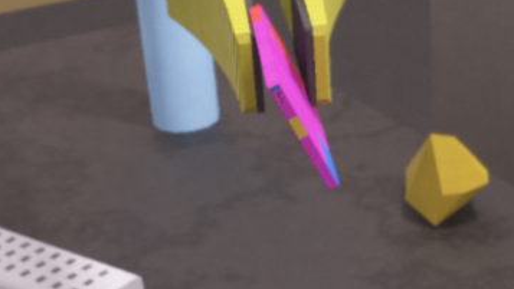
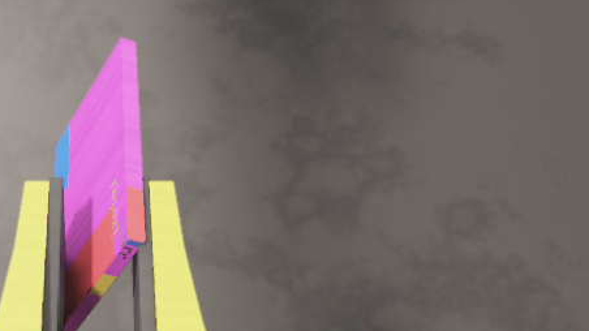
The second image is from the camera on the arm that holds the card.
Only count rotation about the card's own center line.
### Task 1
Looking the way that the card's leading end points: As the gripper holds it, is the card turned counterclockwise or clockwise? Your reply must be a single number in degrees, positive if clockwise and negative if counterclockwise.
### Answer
23

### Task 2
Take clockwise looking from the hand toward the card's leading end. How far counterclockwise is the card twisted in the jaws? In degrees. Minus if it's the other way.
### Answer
-23
